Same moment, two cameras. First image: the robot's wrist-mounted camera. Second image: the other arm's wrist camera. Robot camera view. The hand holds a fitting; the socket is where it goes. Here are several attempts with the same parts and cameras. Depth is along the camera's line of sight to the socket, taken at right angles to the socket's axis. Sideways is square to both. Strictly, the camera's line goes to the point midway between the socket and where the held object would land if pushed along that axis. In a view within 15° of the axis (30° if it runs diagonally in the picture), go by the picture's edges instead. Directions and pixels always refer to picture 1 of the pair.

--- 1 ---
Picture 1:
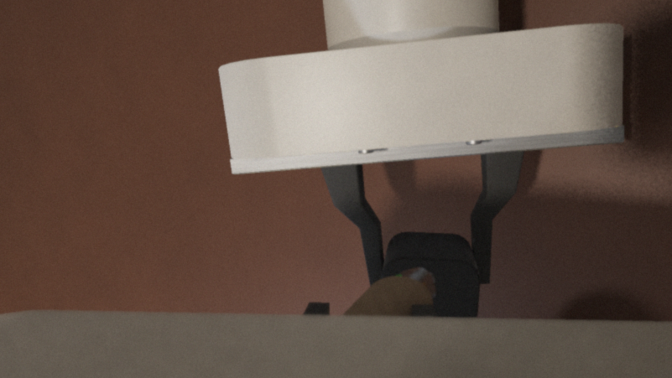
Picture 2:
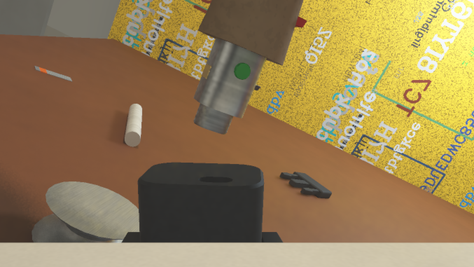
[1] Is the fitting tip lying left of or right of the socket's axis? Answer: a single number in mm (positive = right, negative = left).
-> 1
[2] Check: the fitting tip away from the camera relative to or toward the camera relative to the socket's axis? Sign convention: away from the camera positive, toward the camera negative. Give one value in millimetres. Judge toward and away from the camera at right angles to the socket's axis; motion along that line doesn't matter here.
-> -4
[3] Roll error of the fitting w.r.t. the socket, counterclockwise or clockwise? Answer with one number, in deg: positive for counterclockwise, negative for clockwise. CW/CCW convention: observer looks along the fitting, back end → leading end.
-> 23
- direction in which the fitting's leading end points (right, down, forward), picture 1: [0.44, -0.23, 0.87]

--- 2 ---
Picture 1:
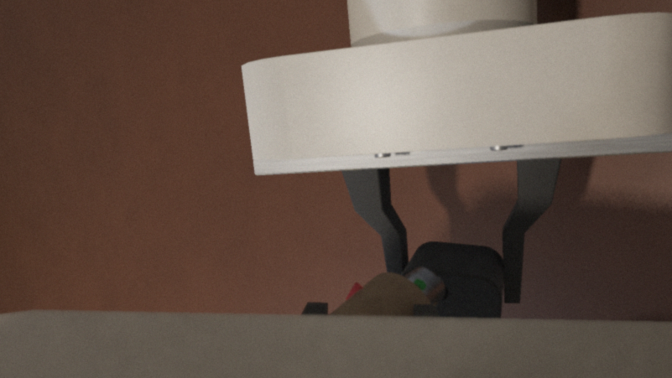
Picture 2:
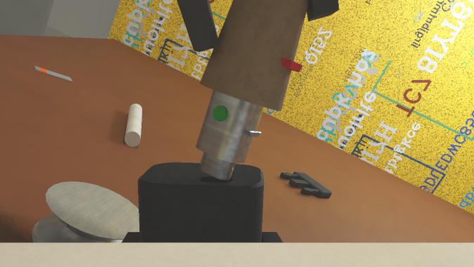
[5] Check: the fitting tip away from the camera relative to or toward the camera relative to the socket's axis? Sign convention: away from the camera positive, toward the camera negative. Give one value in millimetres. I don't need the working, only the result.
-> -4
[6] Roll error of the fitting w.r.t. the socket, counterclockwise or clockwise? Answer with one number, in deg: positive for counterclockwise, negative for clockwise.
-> -30
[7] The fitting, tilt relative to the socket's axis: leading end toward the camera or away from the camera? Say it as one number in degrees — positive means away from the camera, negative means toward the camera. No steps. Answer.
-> -6
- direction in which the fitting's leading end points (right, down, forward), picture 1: [0.53, -0.22, 0.82]

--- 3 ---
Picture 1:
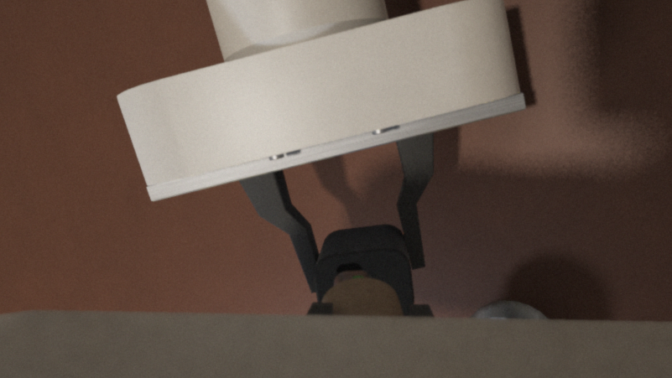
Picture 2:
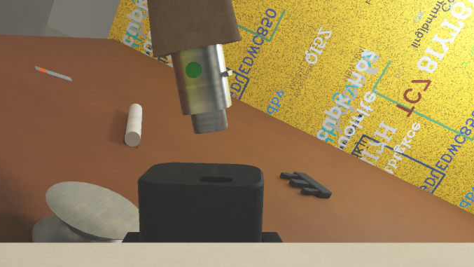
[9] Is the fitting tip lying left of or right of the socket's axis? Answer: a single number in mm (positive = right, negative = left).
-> 1
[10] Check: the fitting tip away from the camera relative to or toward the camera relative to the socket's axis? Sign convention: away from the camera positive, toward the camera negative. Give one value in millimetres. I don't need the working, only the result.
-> -1
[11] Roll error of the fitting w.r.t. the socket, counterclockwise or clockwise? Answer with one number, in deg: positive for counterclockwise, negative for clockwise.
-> -8
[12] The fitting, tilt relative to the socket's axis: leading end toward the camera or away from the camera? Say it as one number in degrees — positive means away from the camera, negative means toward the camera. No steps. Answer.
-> 4
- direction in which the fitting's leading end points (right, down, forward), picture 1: [-0.18, -0.20, 0.96]

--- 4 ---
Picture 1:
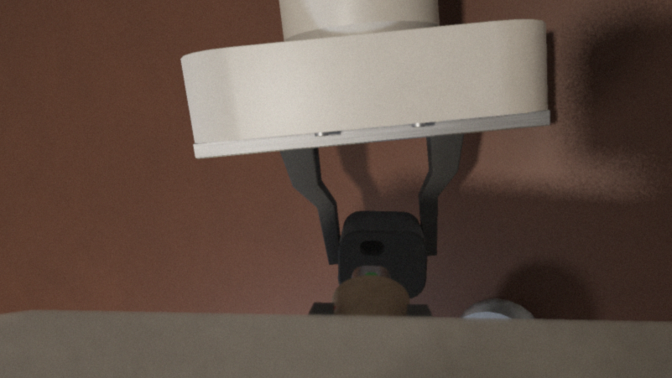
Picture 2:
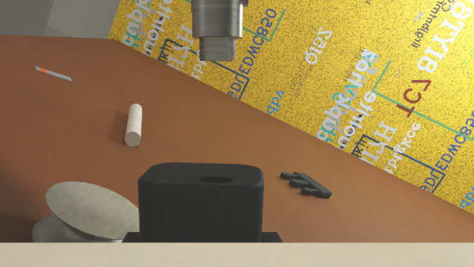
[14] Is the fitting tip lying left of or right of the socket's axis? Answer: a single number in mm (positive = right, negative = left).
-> 0
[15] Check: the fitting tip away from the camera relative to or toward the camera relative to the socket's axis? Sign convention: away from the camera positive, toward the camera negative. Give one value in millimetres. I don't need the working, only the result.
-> 0
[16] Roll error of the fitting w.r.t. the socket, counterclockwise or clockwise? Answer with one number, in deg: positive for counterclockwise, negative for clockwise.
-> 0
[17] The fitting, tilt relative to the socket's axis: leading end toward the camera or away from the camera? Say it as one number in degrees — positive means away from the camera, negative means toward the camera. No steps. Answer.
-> 0
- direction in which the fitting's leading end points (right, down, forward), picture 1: [0.00, -0.25, 0.97]

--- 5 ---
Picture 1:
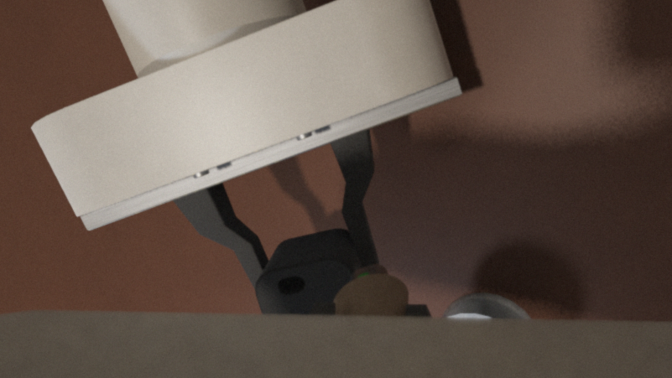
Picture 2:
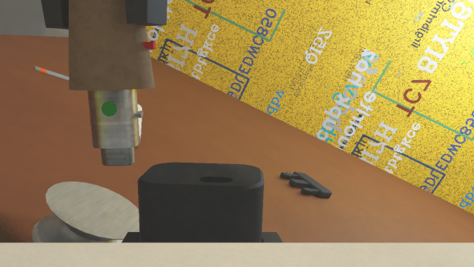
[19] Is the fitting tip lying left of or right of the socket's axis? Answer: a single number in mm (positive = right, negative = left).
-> 23
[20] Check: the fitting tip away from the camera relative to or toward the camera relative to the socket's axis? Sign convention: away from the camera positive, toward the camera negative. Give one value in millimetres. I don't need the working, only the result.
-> -10
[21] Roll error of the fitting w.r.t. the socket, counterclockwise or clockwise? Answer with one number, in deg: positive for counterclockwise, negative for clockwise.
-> 7
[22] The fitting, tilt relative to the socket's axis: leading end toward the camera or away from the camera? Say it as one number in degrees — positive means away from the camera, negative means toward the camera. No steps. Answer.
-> 2
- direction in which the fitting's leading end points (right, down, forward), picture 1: [0.00, -0.25, 0.97]

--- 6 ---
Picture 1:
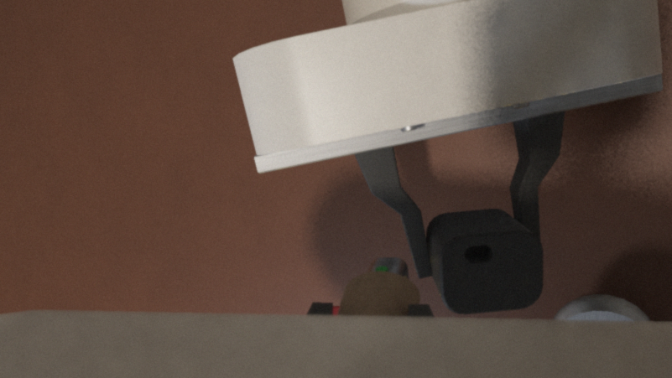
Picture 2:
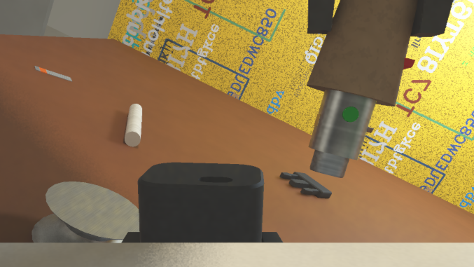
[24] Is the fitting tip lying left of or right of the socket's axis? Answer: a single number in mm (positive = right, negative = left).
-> -25
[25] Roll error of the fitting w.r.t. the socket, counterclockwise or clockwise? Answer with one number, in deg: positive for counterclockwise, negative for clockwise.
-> 1
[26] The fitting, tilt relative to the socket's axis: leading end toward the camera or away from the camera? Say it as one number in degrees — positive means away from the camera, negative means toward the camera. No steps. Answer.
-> 0
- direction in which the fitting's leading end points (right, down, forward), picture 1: [0.18, -0.35, 0.92]
